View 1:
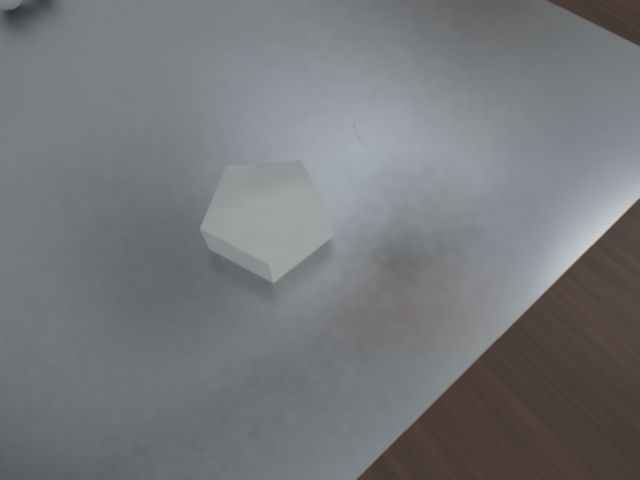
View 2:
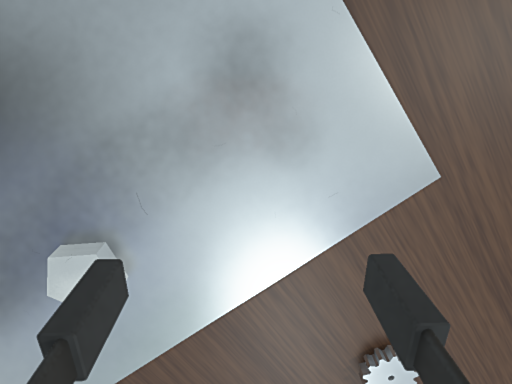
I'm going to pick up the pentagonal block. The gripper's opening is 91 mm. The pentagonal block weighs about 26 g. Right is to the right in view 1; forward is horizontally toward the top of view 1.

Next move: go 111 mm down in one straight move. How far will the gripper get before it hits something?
About 101 mm
